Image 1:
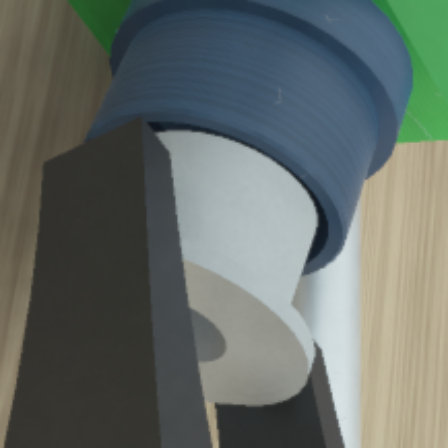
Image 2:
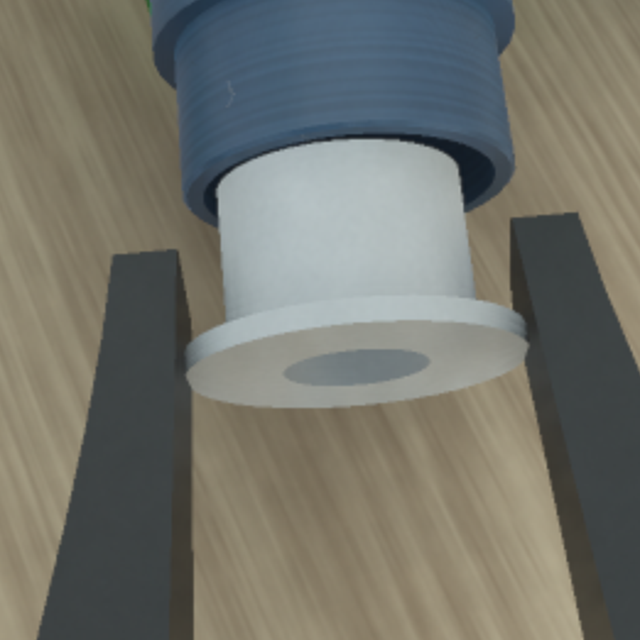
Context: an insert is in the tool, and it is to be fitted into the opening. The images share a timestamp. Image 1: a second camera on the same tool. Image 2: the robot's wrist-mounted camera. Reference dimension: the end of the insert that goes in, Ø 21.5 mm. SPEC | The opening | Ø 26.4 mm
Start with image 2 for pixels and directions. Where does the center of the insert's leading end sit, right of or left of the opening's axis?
Left
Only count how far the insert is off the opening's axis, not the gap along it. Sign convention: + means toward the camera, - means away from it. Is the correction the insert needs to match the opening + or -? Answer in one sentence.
The correction is -.
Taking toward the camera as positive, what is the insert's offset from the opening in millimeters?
1.9 mm
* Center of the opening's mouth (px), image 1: (209, 200)
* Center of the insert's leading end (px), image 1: (218, 195)
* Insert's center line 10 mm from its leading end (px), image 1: (188, 273)
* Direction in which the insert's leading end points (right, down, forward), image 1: [0.37, -0.73, 0.58]
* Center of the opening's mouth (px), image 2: (348, 189)
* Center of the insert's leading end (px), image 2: (337, 185)
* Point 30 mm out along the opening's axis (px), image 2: (385, 533)
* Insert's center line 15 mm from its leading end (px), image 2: (354, 350)
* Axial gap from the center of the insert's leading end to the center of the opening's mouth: 0.2 mm
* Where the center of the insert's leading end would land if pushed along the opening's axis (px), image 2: (337, 183)
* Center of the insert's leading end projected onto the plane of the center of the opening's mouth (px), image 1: (219, 194)
